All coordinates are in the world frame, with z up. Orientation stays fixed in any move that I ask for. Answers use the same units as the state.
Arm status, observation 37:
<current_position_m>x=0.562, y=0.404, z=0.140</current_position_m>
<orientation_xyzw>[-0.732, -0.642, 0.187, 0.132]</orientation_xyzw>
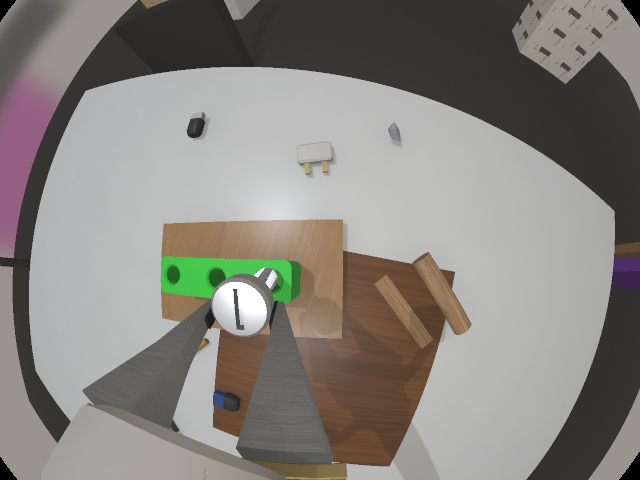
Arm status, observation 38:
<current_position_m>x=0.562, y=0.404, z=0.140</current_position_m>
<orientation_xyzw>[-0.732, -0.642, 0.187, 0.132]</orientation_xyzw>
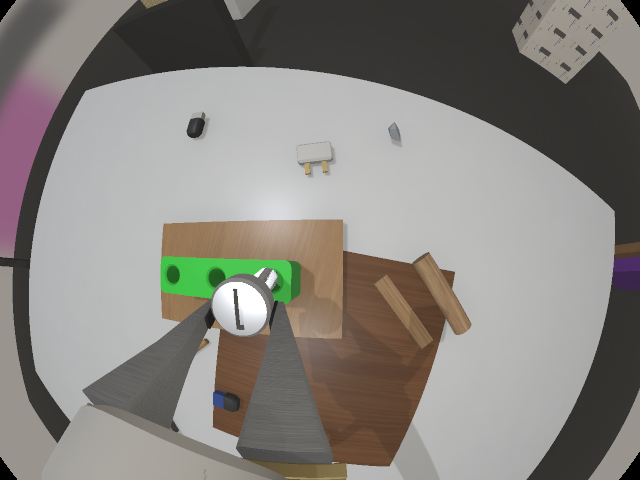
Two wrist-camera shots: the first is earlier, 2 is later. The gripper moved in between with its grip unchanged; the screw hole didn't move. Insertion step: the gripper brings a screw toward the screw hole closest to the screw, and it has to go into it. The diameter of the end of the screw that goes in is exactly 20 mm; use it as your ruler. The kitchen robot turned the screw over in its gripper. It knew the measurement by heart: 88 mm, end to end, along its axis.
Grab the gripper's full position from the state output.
x=0.562, y=0.404, z=0.140
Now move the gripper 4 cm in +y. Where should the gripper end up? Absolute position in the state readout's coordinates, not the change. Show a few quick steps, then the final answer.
Now at x=0.562, y=0.404, z=0.140
Move by x=0.000, y=0.040, z=0.000
x: 0.562 + 0.000 = 0.562
y: 0.404 + 0.040 = 0.444
z: 0.140 + 0.000 = 0.140
So: x=0.562, y=0.444, z=0.140
